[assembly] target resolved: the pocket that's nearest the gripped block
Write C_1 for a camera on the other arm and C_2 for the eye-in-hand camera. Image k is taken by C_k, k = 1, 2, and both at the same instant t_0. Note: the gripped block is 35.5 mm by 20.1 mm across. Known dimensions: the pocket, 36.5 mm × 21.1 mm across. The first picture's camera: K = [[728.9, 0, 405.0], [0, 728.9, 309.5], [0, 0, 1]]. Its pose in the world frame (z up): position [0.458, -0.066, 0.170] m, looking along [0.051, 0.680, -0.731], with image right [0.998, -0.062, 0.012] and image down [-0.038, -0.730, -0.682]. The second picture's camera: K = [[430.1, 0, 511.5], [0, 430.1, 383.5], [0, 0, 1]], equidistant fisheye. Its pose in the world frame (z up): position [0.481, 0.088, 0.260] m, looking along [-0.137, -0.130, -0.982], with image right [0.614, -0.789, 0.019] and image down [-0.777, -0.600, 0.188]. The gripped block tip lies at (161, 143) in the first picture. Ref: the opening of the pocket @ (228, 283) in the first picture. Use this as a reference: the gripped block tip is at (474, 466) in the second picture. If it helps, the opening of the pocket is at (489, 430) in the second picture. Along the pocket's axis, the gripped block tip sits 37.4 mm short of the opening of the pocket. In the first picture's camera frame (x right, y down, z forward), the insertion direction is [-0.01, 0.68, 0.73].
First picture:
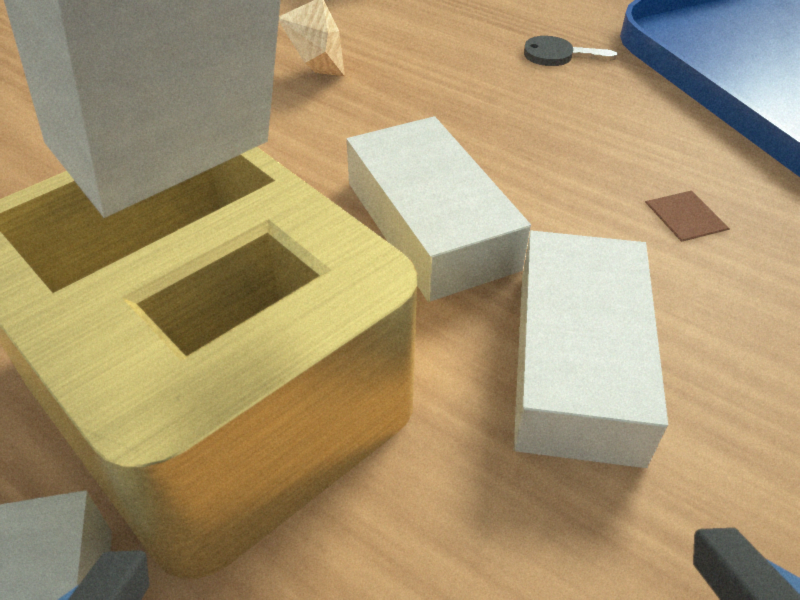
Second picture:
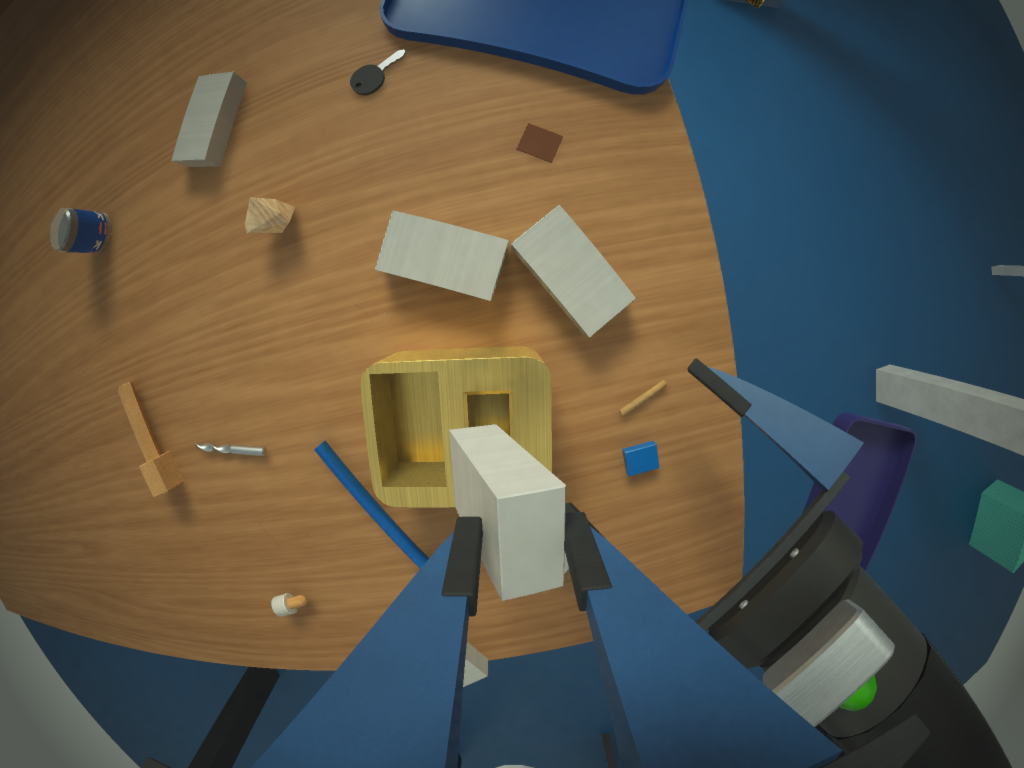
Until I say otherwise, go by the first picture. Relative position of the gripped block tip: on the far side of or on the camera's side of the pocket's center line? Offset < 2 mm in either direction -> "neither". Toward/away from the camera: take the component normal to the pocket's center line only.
far side

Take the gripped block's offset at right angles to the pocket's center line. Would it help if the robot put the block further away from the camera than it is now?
No

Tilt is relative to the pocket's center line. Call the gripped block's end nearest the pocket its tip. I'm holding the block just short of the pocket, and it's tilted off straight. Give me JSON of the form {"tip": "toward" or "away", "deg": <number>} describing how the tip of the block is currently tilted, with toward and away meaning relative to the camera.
{"tip": "away", "deg": 16}

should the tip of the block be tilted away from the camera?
no

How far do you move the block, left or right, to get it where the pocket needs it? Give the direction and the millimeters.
6.4 mm right

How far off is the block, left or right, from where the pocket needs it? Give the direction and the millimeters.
6.4 mm left

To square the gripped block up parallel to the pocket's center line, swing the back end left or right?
left

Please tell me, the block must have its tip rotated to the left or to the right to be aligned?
To the right.
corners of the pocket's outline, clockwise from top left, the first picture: (134, 297), (266, 226), (319, 269), (184, 350)
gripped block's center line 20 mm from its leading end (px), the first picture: (153, 63)
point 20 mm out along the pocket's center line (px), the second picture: (487, 442)
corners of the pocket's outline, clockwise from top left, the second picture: (466, 395), (508, 394), (511, 462), (470, 464)
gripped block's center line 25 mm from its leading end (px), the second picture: (491, 489)
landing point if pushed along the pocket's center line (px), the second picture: (479, 439)
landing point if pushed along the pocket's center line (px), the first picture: (198, 281)
